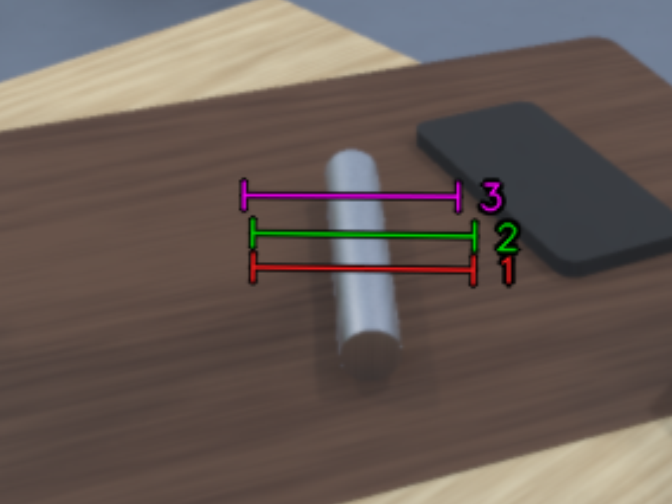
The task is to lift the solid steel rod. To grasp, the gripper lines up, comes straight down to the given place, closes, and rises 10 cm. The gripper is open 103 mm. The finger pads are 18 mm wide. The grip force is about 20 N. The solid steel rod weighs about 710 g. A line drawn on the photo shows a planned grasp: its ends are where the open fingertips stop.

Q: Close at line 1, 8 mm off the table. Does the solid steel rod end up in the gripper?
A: Yes.
